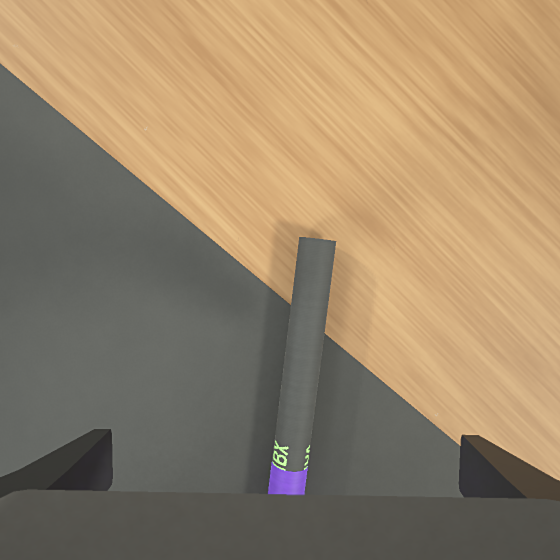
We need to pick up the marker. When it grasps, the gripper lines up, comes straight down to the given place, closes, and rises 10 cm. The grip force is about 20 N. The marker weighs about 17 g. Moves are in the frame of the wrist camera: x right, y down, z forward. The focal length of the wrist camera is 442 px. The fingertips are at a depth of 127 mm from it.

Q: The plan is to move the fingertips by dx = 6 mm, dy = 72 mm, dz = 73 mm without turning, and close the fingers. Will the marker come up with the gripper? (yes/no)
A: yes

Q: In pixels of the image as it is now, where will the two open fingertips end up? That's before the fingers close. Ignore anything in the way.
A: [186, 549] and [406, 554]

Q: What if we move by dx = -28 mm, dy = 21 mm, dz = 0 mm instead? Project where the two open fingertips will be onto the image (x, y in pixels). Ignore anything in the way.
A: [15, 528] and [361, 535]

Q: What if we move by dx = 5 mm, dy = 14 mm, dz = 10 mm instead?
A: [140, 489] and [462, 494]

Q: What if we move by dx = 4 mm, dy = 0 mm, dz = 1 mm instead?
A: [127, 454] and [472, 460]

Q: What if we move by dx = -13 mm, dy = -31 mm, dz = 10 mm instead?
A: [82, 343] and [403, 347]

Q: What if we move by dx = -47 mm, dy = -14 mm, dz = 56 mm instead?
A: [51, 367] and [291, 371]

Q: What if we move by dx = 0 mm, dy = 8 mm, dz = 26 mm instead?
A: [140, 449] and [429, 454]
